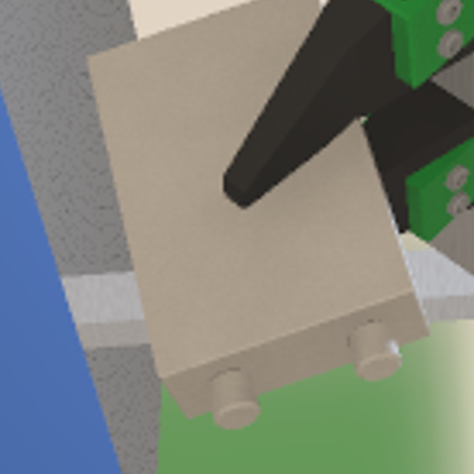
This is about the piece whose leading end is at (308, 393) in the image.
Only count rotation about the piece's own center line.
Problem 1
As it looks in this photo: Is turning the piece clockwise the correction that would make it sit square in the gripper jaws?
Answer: Yes

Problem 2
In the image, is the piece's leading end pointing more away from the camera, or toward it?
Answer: Toward

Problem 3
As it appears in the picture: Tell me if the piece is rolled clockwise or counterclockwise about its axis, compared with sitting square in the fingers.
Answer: Counterclockwise

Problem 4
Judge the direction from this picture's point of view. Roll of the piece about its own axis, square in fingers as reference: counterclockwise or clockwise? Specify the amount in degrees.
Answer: Counterclockwise, 8.7 deg
